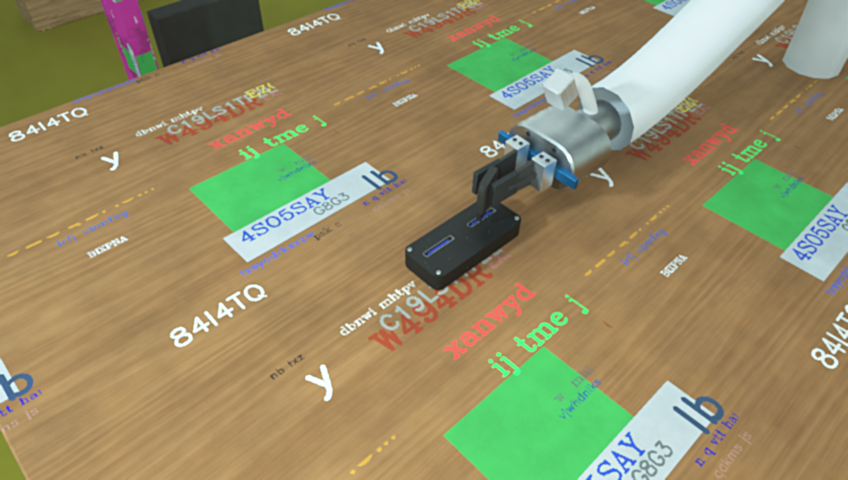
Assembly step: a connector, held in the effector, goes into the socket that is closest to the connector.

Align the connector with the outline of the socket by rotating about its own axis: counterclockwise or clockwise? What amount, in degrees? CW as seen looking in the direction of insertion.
22 deg clockwise
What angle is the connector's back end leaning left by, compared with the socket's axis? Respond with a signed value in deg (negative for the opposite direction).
0
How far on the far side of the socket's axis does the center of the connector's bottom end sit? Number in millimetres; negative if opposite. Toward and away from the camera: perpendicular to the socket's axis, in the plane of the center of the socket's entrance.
0.9
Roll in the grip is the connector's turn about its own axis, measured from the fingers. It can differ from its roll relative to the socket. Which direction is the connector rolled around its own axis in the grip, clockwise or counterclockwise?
counterclockwise
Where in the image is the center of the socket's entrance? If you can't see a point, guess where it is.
[481, 217]
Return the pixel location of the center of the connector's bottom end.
[484, 210]
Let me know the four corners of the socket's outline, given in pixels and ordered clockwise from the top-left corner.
[467, 224], [491, 208], [495, 210], [470, 226]
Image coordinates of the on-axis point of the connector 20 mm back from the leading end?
[486, 195]
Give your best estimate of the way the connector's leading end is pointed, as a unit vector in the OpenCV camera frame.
[-0.02, 0.71, 0.71]
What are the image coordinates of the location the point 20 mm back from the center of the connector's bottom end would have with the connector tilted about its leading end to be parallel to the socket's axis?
[486, 195]
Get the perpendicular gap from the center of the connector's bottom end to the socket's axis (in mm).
2.6
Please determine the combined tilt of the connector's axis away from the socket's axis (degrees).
0
